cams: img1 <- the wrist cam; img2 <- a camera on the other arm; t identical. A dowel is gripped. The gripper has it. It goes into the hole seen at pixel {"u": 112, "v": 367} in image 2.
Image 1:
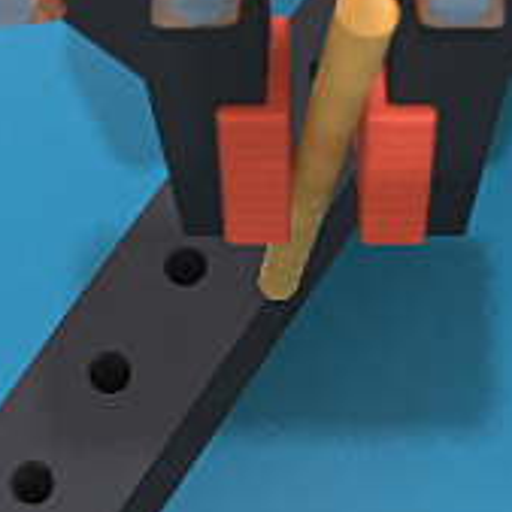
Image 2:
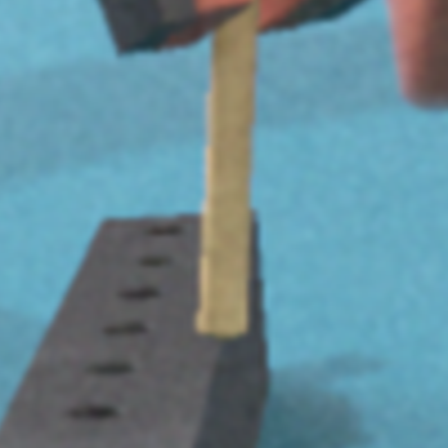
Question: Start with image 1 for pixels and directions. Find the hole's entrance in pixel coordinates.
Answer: (186, 266)
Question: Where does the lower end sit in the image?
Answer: (277, 283)
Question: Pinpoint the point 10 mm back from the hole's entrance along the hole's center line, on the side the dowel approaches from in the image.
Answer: (178, 238)
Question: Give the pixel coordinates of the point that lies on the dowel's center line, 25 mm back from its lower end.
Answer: (302, 207)
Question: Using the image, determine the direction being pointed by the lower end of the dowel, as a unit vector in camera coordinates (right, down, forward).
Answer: [-0.13, 0.30, 0.95]
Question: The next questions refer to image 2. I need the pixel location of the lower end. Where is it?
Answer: (222, 335)
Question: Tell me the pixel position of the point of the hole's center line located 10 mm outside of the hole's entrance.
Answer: (104, 278)
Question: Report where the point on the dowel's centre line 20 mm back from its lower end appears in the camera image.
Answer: (229, 152)
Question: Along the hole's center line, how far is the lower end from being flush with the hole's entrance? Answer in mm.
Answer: 2.0 mm
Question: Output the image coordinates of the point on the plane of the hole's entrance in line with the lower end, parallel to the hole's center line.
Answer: (223, 352)
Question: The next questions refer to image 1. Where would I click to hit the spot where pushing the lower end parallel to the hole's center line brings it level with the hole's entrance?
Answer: (278, 288)
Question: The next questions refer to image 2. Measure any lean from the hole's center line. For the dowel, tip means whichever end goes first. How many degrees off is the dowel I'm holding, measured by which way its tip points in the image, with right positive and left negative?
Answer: -7°
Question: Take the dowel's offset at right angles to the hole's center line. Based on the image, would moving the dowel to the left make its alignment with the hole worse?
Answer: No
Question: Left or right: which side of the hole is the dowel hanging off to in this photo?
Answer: right
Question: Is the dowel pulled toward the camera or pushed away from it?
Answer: pushed
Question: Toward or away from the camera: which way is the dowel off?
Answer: Away from the camera
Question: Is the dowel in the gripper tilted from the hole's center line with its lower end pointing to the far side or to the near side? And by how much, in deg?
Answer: 3 degrees to the near side
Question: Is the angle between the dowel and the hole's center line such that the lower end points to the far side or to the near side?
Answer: near side
